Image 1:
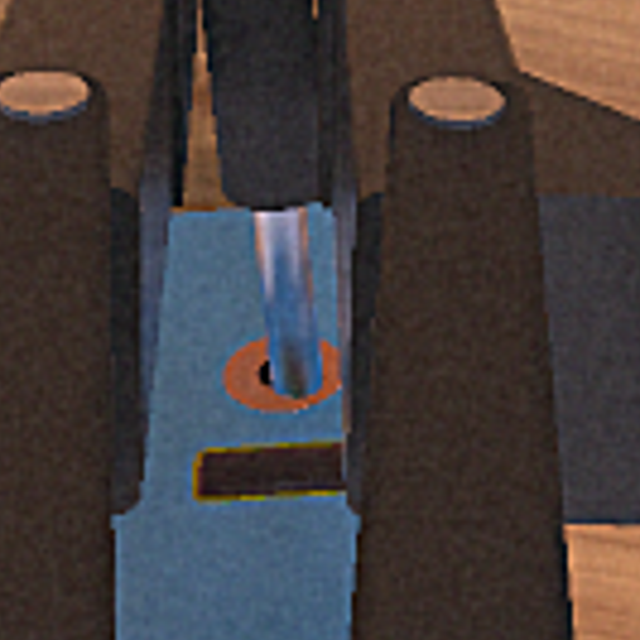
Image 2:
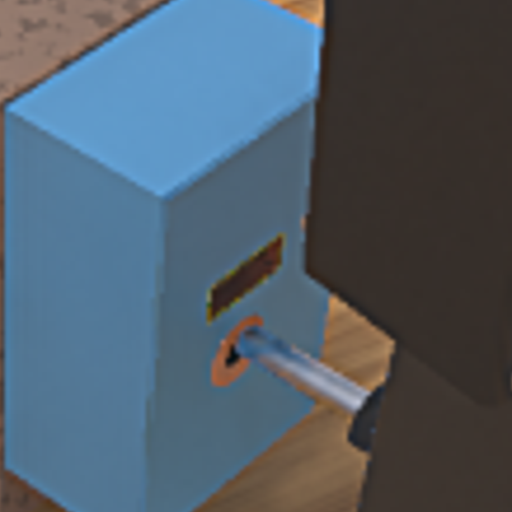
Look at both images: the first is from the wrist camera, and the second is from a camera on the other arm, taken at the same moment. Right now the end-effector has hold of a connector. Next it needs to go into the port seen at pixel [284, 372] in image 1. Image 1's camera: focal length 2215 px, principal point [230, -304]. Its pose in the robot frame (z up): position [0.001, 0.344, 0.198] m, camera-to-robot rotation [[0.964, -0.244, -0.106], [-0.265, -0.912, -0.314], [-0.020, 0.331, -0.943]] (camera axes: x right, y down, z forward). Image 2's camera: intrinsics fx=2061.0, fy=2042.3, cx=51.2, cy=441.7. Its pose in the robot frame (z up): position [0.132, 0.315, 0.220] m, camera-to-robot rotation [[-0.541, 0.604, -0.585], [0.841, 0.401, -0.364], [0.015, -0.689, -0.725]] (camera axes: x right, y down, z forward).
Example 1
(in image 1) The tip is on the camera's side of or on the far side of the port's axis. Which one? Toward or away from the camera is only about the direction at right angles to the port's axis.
Camera's side

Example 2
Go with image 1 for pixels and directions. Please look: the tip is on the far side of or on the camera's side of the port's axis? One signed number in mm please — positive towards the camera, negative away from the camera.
4

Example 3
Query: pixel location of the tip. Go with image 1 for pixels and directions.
[298, 388]

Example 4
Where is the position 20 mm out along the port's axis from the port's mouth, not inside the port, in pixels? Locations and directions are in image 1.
[260, 147]

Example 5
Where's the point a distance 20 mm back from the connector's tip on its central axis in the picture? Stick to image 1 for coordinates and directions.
[273, 157]

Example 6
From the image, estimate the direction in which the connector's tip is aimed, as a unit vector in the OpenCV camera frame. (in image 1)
[0.10, 0.94, 0.33]

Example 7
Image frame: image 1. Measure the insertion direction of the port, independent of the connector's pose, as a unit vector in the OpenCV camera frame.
[0.10, 0.94, 0.33]

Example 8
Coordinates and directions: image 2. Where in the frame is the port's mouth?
[237, 351]

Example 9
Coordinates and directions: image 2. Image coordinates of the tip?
[243, 337]

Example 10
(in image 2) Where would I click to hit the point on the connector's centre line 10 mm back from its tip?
[312, 379]

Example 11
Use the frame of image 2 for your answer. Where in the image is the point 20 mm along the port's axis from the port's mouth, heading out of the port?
[376, 435]

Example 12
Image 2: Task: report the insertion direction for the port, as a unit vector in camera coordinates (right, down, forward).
[-0.74, -0.50, 0.46]

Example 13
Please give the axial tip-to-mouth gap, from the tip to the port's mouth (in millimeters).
1

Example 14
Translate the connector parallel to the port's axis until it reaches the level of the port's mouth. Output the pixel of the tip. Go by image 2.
[233, 331]

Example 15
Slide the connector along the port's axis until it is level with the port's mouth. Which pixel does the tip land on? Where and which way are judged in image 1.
[299, 403]

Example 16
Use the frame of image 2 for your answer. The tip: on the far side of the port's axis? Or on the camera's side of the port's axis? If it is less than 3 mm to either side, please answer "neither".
Camera's side

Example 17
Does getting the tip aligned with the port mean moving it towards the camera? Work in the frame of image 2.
No
